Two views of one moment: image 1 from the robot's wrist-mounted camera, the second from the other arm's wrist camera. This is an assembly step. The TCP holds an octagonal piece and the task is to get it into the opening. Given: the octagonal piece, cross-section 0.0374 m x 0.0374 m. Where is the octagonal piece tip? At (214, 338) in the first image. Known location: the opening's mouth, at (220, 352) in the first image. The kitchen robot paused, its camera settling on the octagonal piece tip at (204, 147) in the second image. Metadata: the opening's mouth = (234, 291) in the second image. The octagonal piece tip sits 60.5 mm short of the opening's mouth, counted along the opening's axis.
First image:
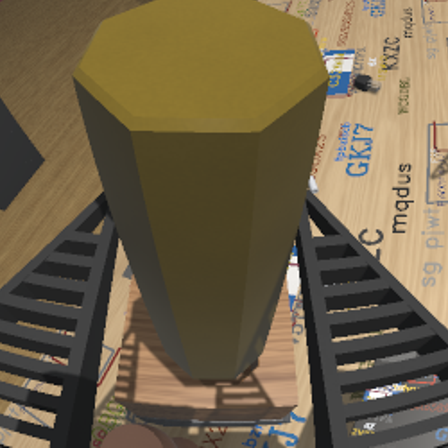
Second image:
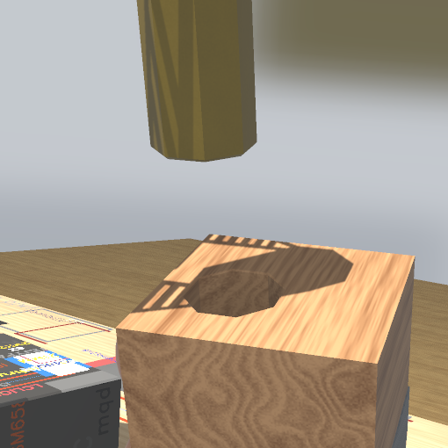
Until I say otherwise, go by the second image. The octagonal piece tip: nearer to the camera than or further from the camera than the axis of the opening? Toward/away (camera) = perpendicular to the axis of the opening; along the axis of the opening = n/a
Further
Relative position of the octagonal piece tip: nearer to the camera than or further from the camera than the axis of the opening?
Further
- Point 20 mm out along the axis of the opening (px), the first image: (220, 342)
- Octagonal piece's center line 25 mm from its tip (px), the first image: (213, 318)
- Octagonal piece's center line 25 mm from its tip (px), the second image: (200, 82)
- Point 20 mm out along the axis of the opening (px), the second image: (232, 247)
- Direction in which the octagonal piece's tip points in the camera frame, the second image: [-0.01, 0.91, 0.41]
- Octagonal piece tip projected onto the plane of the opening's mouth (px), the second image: (213, 286)
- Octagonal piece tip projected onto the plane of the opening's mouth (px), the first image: (216, 369)
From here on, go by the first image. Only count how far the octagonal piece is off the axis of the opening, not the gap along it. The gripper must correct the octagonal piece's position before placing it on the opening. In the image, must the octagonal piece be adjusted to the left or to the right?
To the right
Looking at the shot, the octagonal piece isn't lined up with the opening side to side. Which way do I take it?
Right
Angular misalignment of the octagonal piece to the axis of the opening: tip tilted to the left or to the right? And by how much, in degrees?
0°
